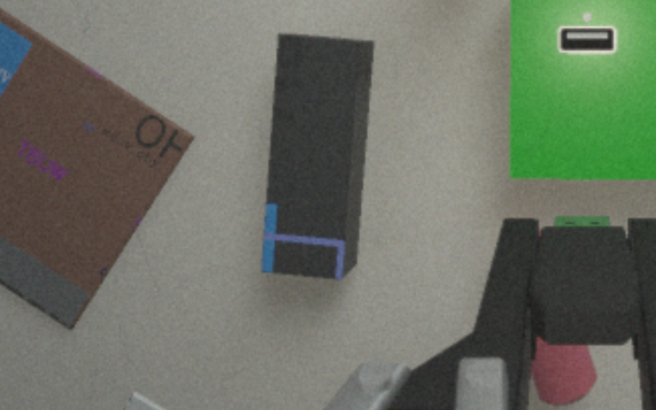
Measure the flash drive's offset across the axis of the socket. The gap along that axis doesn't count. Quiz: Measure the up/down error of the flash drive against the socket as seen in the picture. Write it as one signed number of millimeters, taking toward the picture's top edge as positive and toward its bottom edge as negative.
-40.7 mm
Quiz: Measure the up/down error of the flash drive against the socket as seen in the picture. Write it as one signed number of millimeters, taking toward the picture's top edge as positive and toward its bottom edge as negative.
-40.7 mm
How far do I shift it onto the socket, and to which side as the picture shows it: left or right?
1.2 mm to the right
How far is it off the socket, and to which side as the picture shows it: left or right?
1.2 mm to the left
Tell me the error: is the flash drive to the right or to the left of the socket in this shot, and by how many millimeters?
To the left, 1.2 millimeters
